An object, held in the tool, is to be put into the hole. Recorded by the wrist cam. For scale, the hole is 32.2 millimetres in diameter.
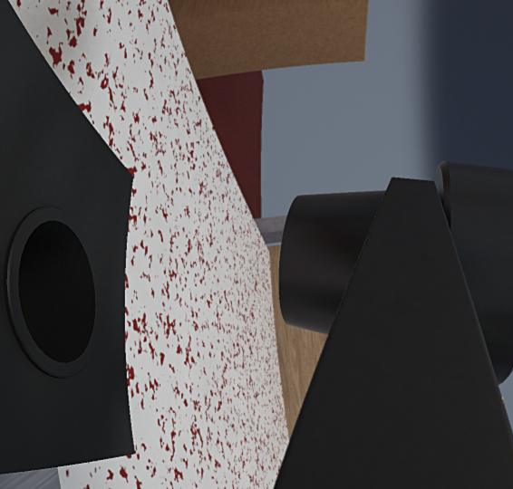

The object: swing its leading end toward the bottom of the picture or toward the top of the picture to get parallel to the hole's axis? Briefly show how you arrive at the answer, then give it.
Leading end at (294,260)
30 mm back along its center line: (443,272)
If it were straight, that would be at (439,243)
The difference has a component of 29.2 px toward the bottom of the picture
At about 4.88 px/mm, that's 29.2 / 4.88 = 6.0 mm
Its rear end leans asin(6.0 / 30) = 12° that way, so its leading end points toward the top of the picture
Answer: down
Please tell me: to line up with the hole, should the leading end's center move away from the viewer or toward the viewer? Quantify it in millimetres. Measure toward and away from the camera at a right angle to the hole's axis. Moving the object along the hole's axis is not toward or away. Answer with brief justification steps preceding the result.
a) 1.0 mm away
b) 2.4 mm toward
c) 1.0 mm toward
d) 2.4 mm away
Leading end at (294,260), hole at (61,291)
Gap along the axis ≈ 57.6 mm
Pushed straight in, it lands at (58,287)
Its miss has a component of 2.3 px toward the viewer
Scale that way ≈ 2.35 px/mm
Offset = 2.3 / 2.35 = 1.0 mm
Answer: a
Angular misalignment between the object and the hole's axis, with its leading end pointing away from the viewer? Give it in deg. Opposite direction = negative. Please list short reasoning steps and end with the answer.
If it were straight, the object would be seen about 84° from end-on
It's seen about 78° from end-on
Its rear end leans 84 - 78 = 6° toward the viewer, so its leading end points away from the viewer
Answer: 6
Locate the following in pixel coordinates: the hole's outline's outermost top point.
(55,220)
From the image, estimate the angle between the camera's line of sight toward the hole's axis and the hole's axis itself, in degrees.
53°
